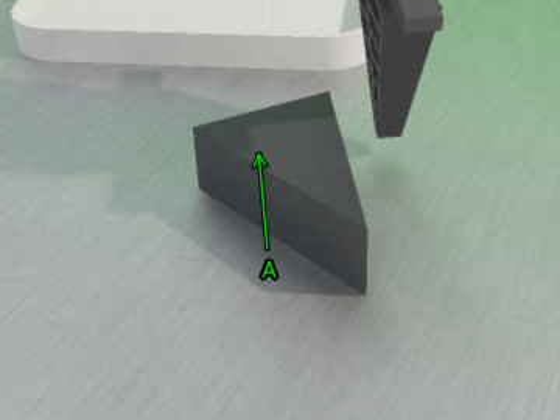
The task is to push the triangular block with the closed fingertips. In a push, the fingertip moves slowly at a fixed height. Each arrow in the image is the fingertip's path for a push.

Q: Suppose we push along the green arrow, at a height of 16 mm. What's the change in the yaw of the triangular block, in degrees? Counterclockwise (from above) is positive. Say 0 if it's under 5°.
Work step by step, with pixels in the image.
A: The push goes from (267, 248) to (258, 154).
In the image, it goes mostly up.
The center of mass is at (294, 176). Projected to the push's height, it's at (294, 171).
The push's line passes left of the center of mass.
Pushing up, left of the center of mass, turns it clockwise.
Answer: -21
